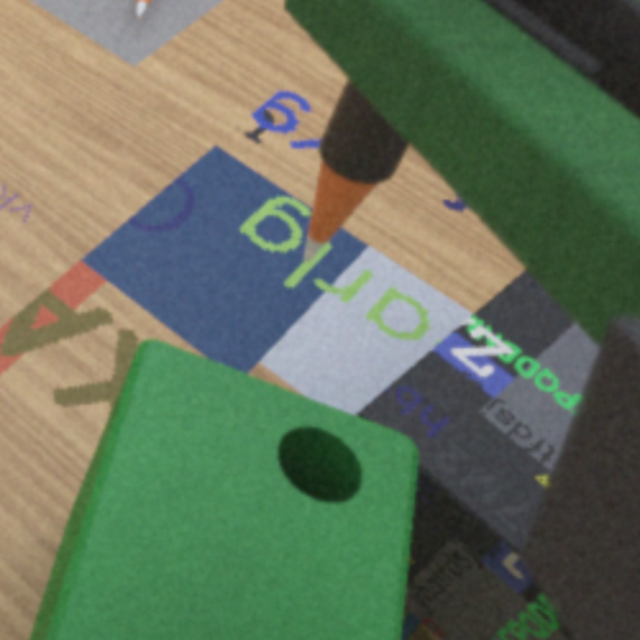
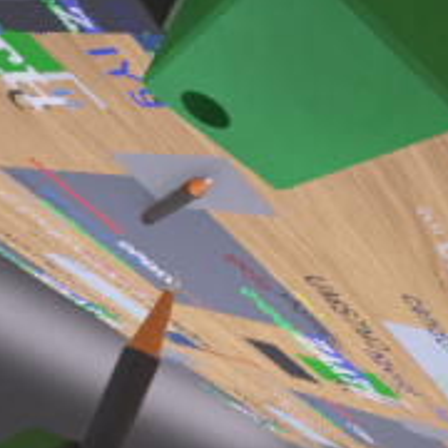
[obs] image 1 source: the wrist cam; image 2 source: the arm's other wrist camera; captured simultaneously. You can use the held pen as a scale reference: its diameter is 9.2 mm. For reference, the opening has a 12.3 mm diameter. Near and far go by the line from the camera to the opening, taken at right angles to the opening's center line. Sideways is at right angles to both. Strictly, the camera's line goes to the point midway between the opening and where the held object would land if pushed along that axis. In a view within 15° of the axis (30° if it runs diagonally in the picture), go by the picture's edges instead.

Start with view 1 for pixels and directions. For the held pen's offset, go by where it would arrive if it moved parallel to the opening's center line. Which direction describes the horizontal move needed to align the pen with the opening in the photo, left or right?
Right
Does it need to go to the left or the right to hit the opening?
right
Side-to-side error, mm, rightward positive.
-15 mm
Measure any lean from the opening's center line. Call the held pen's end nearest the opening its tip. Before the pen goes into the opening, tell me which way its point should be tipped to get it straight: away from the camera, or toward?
Toward
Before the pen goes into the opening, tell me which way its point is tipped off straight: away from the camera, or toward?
Away
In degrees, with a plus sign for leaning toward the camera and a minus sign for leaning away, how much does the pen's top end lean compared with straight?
+2°
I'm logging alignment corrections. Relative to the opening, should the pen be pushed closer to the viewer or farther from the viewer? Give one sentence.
It should be pushed closer to the viewer.
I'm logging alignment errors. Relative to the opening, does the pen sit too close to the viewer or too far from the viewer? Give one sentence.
It sits too far from the viewer.
